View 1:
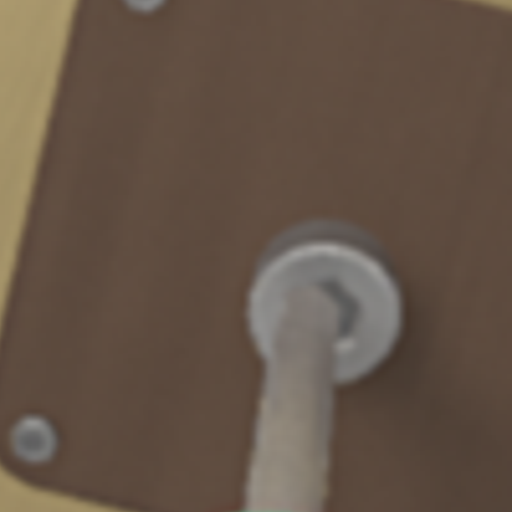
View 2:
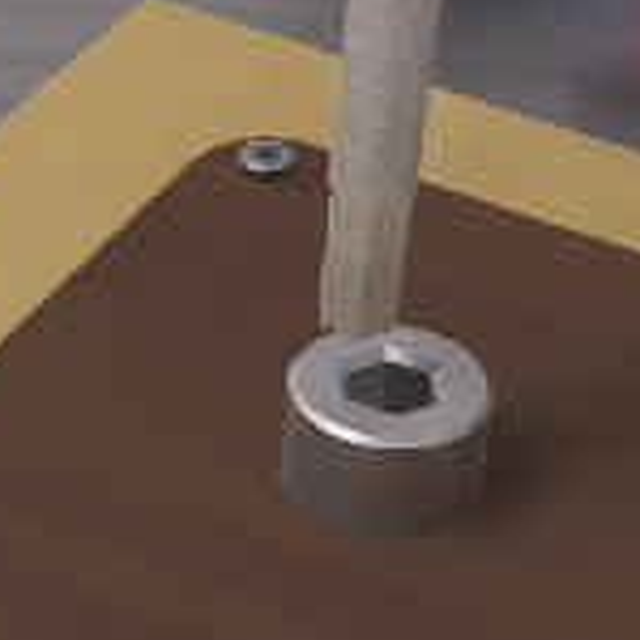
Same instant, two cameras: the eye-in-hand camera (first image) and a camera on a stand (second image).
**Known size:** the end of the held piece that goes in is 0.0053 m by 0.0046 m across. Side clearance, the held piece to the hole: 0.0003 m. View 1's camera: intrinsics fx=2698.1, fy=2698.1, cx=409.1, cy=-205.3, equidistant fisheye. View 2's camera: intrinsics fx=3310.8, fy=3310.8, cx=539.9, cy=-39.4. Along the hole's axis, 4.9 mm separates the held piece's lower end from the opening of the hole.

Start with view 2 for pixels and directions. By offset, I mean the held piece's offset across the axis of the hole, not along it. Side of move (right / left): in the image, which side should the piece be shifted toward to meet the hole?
Right

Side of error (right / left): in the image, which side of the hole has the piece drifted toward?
Left
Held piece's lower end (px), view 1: [308, 311]
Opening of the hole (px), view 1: [324, 317]
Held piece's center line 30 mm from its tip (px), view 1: [290, 460]
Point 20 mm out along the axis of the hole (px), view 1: [317, 407]
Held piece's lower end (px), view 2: [356, 318]
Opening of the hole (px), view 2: [391, 380]
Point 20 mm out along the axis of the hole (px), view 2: [422, 103]
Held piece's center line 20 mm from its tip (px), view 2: [390, 36]
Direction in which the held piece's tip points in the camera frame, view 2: [-0.12, 0.86, 0.49]
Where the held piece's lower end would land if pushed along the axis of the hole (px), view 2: [350, 384]
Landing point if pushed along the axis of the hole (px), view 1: [309, 291]
